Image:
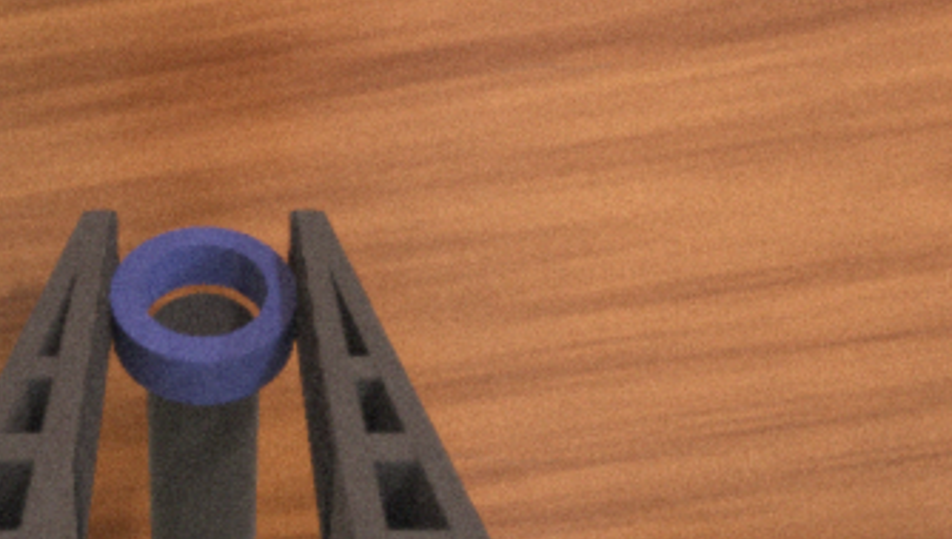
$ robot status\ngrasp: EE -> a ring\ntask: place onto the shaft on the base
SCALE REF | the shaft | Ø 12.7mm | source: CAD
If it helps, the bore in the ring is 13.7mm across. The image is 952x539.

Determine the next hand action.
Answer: It's lined up and straight, so push it straight on.
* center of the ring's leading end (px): (203, 329)
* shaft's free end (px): (203, 334)
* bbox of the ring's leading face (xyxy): [112, 266, 295, 406]
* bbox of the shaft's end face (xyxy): [145, 293, 261, 382]
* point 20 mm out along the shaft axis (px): (203, 179)
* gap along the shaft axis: 0.8 mm
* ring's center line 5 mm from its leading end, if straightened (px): (203, 292)
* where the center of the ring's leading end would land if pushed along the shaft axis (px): (203, 335)
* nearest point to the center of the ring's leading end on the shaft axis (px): (203, 328)
